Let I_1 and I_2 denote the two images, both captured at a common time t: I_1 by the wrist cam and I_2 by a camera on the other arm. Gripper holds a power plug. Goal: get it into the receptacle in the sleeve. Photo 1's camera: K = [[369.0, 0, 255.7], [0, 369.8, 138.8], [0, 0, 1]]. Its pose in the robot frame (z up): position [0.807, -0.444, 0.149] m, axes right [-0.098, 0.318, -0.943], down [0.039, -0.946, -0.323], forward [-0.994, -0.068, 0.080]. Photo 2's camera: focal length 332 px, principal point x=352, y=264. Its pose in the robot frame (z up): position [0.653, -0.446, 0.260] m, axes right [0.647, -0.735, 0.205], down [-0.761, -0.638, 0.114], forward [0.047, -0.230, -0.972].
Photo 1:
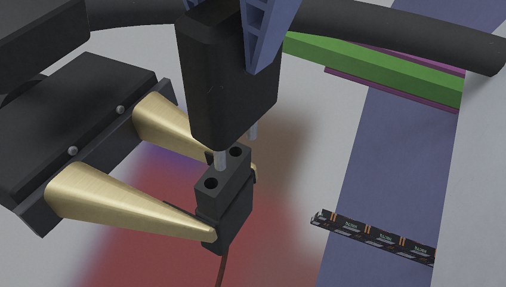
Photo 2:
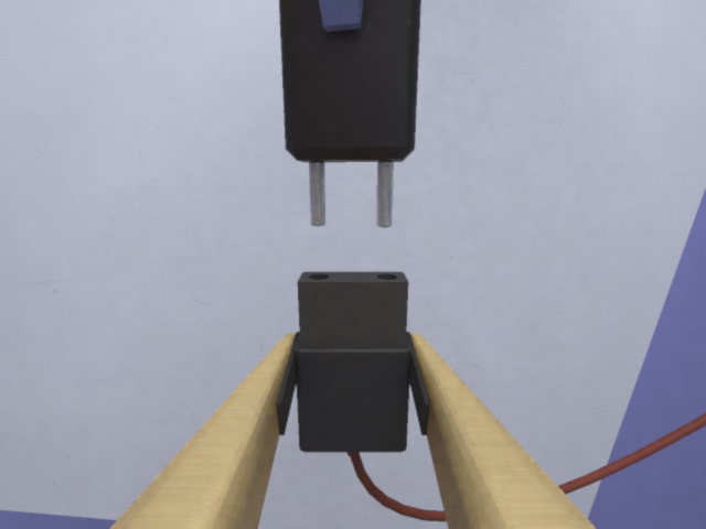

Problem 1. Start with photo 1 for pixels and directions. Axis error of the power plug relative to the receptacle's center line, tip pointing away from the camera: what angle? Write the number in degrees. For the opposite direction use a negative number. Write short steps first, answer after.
If it were straight, the power plug would be seen about 39° from end-on
It's seen about 38° from end-on
Its rear end leans 39 - 38 = 1° towards the camera, so its tip points away from the camera
=> 1
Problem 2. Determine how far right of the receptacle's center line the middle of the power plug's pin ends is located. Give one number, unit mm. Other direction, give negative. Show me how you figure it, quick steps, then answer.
Tip at x=236, y=151, receptacle at x=223, y=166
Gap along the axis ≈ 13.4 mm
Pushed straight in, it lands at x=236, y=171
Its miss has a component of 12.9 px right
Scale that way ≈ 2.4 px/mm
Offset = 12.9 / 2.4 = 5.4 mm
=> 5.4
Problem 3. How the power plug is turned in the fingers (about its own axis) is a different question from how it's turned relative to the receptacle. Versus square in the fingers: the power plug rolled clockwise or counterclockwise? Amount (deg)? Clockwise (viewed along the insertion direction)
4 deg counterclockwise
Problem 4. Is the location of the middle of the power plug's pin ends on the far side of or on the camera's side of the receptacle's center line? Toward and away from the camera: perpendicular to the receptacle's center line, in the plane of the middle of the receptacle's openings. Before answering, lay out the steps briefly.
Photo 1: tip at x=236, y=151, receptacle at x=223, y=166
Photo 2: tip at x=350, y=226, receptacle at x=353, y=276
Let g be the gap along the axis, d the offset away from photo 1's camera, and s the offset to the right in photo 1
s ≈ 5.4 mm
In photo 1 it looks 5.5 mm out along the axis: 0.59 g + 0.8 d - 0.02 s = 5.5
In photo 2 it looks 14.5 mm out along the axis: 0.96 g - 0.15 d + 0.23 s = 14.5
Solving: g = 13.4 mm, d = -2.8 mm
=> camera's side
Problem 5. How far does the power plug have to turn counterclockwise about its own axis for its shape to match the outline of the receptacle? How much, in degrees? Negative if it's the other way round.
8
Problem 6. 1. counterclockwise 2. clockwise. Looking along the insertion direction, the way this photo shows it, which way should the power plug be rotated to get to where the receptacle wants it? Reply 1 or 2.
1
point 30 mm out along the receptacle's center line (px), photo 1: x=220, y=117
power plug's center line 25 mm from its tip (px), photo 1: x=235, y=105
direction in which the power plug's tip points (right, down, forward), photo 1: [-0.03, 0.65, 0.76]
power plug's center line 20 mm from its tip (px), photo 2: x=350, y=152
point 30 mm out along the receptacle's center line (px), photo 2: x=353, y=164
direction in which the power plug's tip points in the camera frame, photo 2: [0.00, 0.97, 0.23]
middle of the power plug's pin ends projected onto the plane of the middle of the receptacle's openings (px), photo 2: x=350, y=271
